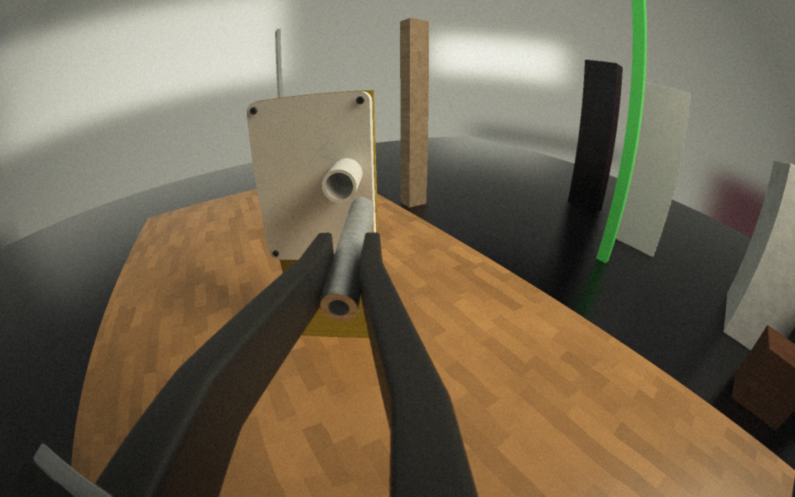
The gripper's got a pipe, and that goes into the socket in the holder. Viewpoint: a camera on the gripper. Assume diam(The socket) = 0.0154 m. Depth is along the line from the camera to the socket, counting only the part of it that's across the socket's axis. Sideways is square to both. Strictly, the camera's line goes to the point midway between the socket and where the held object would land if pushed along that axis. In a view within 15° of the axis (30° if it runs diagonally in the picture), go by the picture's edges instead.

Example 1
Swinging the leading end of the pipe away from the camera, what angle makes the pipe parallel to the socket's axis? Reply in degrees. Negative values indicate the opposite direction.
3
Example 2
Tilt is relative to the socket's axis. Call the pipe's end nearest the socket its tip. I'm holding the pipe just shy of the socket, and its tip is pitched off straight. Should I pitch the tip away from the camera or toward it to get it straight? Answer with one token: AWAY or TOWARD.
AWAY
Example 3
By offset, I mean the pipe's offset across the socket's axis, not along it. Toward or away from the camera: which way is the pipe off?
Away from the camera
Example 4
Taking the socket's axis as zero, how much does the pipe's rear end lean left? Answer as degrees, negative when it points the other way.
-1
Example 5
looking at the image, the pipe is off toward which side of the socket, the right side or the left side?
the right side
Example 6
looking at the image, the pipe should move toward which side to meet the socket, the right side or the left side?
the left side
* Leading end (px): (362, 208)
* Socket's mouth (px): (339, 186)
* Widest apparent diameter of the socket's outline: 28 px
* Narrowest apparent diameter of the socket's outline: 26 px
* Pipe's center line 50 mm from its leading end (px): (349, 261)
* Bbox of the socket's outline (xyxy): [325, 172, 353, 199]
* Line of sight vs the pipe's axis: 25 degrees
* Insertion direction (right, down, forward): [0.00, -0.48, 0.88]
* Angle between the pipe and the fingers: 6 degrees
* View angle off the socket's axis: 20 degrees
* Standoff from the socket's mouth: 5 mm
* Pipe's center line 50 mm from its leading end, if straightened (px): (348, 255)
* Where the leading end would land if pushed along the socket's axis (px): (363, 205)
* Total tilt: 3 degrees
